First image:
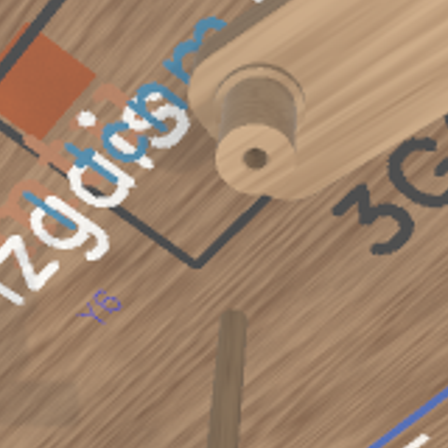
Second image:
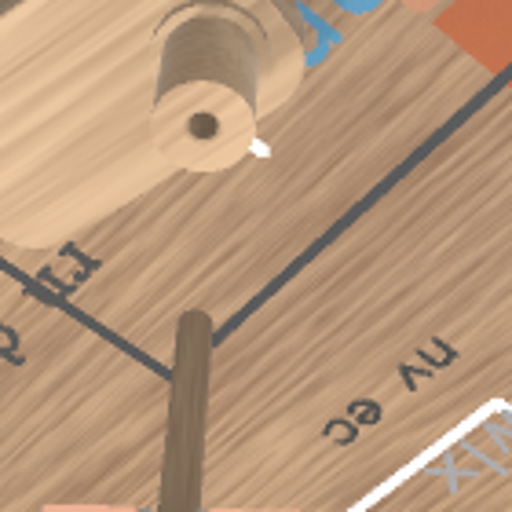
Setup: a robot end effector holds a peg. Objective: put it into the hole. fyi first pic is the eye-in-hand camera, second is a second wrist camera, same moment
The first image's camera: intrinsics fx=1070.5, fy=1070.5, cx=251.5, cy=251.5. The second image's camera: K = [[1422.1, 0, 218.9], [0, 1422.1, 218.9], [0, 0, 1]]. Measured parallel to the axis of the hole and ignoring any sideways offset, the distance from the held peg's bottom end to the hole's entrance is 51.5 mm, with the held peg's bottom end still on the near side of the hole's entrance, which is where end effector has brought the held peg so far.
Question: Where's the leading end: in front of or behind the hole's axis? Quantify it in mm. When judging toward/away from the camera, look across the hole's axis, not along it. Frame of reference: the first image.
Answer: 2 mm behind
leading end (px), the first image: (233, 319)
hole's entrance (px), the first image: (255, 160)
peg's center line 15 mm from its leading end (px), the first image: (228, 379)
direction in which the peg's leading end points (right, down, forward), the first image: [0.04, -0.56, 0.83]
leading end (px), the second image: (195, 324)
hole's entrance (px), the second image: (203, 127)
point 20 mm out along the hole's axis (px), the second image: (196, 197)
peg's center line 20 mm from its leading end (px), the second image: (185, 433)
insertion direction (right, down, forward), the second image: [0.04, -0.56, 0.83]
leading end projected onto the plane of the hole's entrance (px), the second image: (213, 118)
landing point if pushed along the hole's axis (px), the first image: (247, 166)
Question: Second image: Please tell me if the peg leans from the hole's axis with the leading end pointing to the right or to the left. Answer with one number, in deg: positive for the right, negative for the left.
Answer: 0
